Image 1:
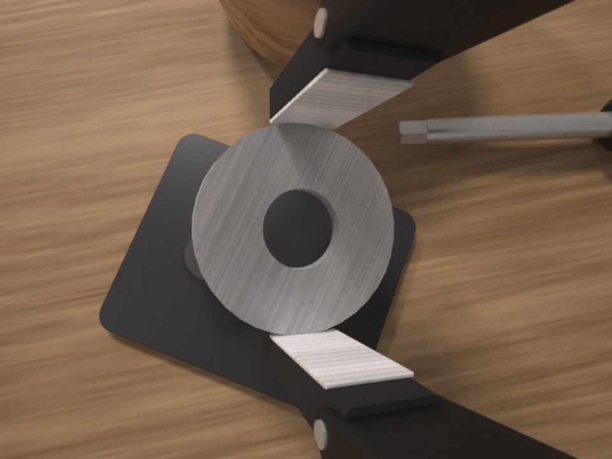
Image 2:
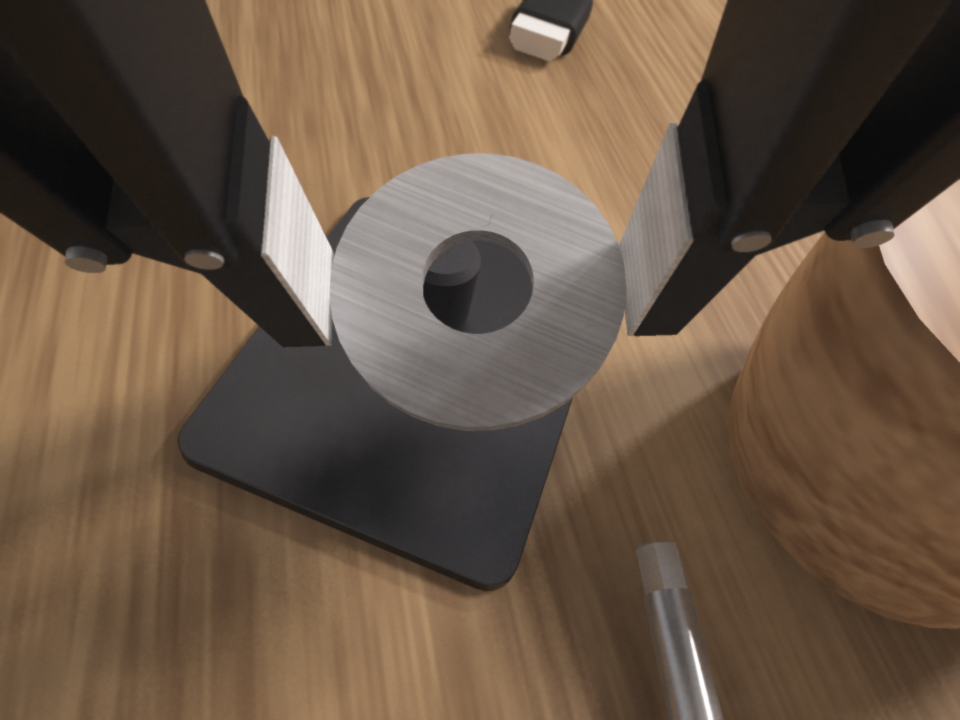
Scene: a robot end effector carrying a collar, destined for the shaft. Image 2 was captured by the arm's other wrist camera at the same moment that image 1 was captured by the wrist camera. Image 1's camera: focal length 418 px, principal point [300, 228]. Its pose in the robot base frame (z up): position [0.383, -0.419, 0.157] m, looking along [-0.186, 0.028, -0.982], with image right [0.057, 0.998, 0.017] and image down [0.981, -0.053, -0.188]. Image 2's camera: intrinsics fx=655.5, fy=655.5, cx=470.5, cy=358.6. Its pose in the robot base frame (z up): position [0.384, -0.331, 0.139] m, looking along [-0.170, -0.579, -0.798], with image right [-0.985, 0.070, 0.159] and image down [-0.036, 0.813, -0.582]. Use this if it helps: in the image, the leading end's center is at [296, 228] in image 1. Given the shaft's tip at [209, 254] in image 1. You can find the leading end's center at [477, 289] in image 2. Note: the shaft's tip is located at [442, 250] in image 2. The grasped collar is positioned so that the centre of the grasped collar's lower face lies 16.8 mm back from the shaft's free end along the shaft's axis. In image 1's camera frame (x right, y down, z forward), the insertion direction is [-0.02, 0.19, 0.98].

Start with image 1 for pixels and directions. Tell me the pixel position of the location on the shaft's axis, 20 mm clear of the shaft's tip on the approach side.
[194, 245]
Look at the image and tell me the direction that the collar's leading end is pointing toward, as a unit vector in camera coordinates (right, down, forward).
[-0.33, 0.00, 0.94]
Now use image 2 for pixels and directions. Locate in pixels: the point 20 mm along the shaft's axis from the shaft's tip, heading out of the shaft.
[454, 183]
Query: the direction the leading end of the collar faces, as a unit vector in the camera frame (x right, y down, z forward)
[0.02, 0.30, 0.95]
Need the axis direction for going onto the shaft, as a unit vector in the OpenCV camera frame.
[-0.16, 0.58, 0.80]
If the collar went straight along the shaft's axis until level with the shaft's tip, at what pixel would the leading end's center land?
[464, 341]
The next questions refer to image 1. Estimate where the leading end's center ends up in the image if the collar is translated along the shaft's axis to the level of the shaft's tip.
[296, 238]
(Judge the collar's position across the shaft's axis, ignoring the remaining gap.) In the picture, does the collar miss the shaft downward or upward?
It misses upward in the picture.
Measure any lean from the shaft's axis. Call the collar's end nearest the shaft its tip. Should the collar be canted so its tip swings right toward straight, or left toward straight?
Right
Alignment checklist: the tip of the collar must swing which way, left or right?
right
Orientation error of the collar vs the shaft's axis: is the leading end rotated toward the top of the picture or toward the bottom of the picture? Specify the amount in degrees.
10° up
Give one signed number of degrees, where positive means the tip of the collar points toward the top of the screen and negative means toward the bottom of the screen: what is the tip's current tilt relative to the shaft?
10
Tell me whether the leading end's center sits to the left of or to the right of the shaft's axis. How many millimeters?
27 mm right
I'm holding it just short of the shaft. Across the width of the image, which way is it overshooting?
To the right.
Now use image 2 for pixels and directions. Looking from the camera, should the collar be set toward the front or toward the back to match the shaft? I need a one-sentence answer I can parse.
It should be set toward the back.
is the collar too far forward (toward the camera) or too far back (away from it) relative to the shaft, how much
too far forward, 26 mm
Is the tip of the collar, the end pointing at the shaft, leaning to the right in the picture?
Yes
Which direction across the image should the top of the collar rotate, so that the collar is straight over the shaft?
Right
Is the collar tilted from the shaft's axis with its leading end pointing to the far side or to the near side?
far side
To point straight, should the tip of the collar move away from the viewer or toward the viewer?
toward
